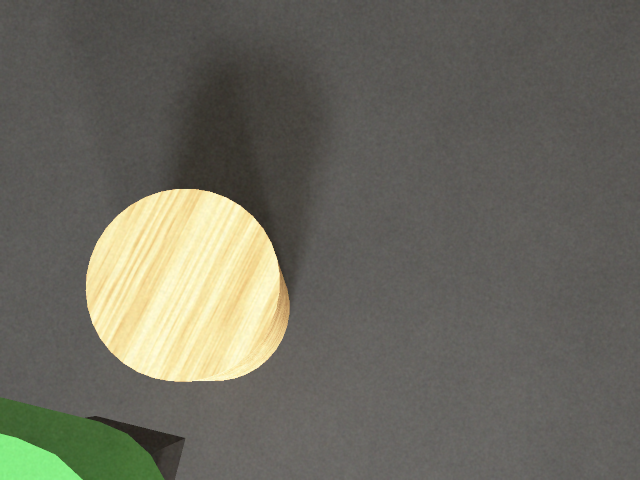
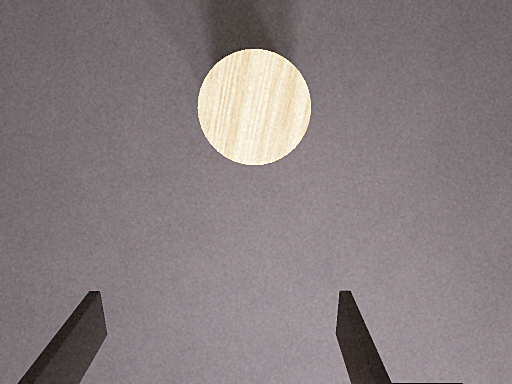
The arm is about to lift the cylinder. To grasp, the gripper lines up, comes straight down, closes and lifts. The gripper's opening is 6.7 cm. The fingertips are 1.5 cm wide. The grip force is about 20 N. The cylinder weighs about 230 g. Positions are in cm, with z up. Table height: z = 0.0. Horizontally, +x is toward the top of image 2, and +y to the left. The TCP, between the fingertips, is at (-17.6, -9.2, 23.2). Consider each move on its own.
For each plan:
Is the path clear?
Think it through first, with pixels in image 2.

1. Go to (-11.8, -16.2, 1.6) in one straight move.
Path of the gripper's tip: (221, 311) to (328, 85)
Height above the table: 23.2 cm to 1.6 cm
After 14.5 cm, a finger hits the cylinder at (251, 136).
Answer: No.

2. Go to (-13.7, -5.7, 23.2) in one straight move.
Path of the gripper's tip: (221, 311) to (80, 180)
Height above the table: 23.2 cm to 23.2 cm
Nothing is in the way.
Answer: Yes.
